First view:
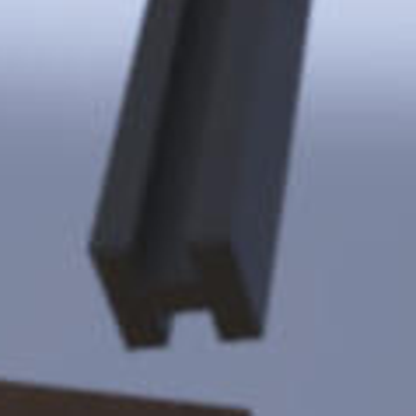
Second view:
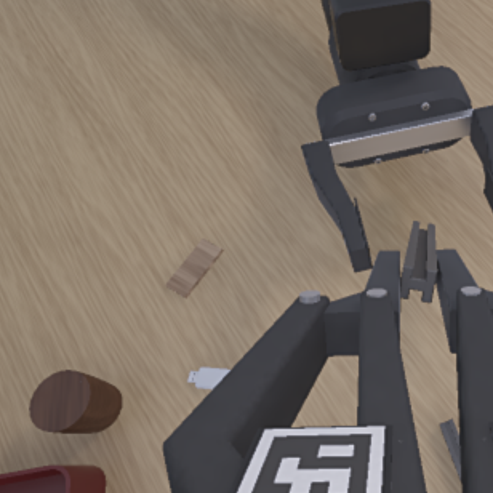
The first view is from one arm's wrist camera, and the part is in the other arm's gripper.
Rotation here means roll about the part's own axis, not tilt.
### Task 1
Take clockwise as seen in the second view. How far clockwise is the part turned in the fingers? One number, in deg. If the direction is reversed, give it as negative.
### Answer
10.2
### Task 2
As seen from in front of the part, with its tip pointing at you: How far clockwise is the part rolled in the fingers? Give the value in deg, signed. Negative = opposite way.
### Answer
-10.2
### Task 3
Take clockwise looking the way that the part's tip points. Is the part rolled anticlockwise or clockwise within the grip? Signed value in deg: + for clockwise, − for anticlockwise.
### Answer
10.2
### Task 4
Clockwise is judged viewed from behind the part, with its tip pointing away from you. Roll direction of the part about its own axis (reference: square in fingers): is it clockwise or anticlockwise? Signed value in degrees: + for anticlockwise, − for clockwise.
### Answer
-10.2
